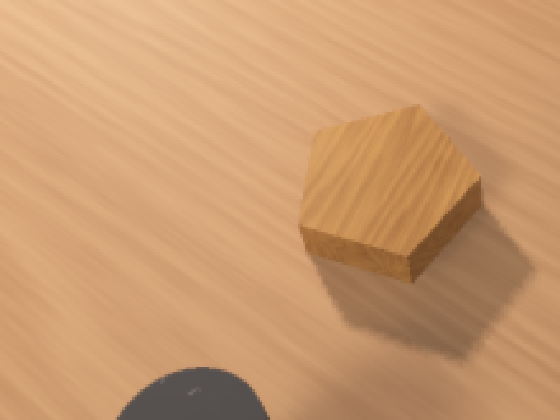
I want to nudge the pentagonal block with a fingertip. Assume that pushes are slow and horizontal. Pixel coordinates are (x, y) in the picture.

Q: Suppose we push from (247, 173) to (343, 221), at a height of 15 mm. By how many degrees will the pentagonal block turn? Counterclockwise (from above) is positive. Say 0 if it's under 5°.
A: 21
